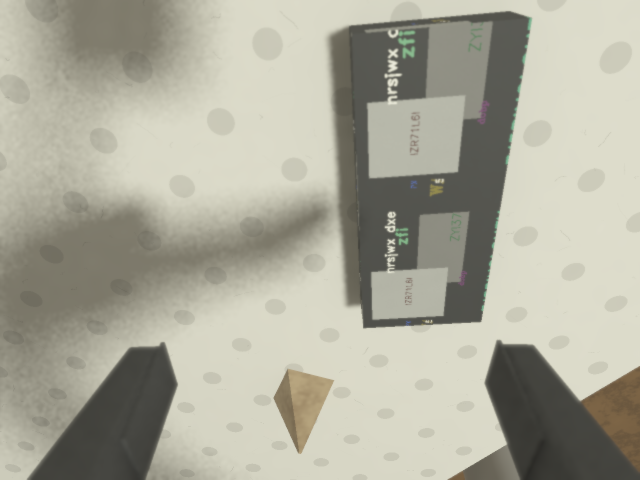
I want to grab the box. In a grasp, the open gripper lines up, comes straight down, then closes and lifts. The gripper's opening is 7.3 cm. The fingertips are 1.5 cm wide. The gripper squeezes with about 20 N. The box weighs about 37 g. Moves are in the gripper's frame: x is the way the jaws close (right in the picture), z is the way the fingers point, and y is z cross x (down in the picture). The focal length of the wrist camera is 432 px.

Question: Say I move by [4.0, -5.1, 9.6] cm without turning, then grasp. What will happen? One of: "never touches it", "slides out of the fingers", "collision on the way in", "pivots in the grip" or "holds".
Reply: holds

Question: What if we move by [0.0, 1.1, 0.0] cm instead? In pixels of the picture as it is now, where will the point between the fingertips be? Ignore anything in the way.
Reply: [330, 393]

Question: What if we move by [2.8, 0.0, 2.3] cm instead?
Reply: [433, 296]
